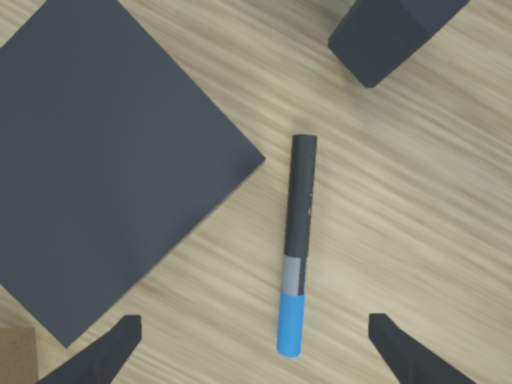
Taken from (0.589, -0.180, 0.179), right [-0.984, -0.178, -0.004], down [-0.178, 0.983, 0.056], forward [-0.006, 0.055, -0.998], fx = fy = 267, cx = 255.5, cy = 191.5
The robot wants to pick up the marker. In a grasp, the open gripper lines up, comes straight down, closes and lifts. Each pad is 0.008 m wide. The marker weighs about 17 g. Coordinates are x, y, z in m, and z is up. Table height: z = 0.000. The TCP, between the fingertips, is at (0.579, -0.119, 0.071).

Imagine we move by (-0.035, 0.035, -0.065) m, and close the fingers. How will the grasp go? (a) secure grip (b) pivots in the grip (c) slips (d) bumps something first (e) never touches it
a

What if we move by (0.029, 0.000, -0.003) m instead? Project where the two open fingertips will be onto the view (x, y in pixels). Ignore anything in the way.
(79, 311) and (298, 309)

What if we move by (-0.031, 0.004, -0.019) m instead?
(220, 325) and (412, 324)

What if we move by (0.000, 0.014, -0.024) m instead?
(158, 327) and (342, 326)

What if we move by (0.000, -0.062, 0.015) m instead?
(150, 182) and (422, 180)

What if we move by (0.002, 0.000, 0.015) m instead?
(118, 349) and (380, 348)

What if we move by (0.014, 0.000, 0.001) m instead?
(108, 322) and (335, 321)
